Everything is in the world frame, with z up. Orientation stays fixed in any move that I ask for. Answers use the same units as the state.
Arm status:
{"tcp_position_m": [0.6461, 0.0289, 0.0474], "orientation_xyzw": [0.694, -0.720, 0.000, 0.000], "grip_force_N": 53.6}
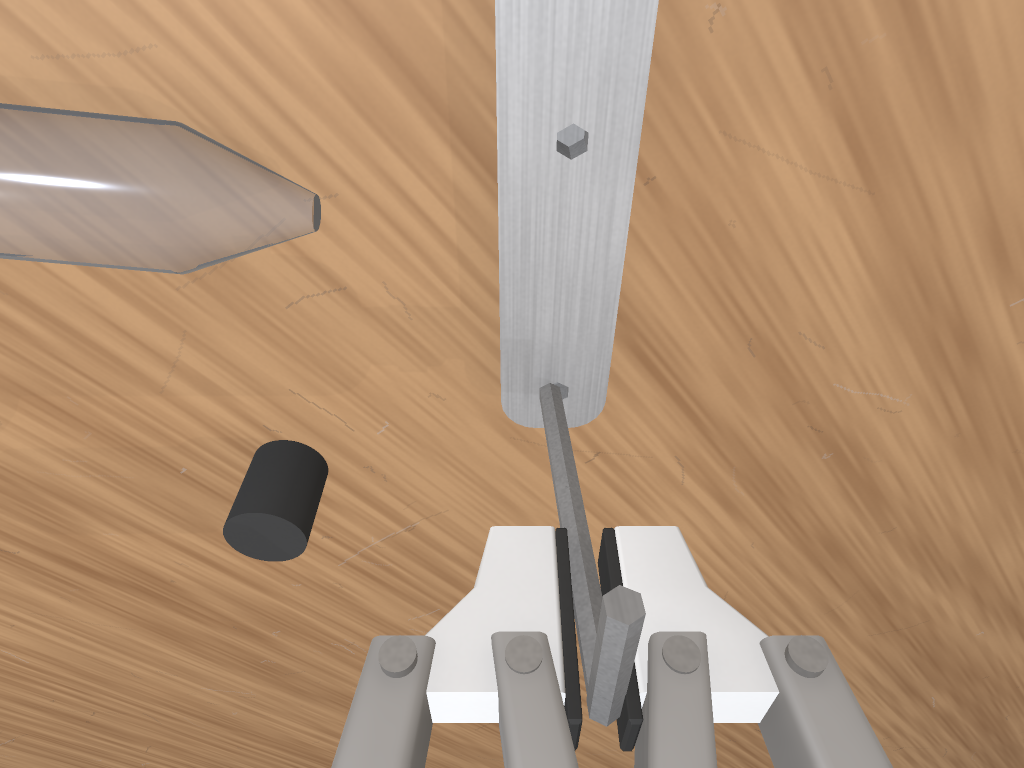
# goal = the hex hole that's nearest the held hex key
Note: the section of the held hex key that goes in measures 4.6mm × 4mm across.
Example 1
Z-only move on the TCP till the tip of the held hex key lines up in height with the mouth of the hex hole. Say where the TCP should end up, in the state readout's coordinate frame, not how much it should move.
[0.6461, 0.0289, 0.0461]
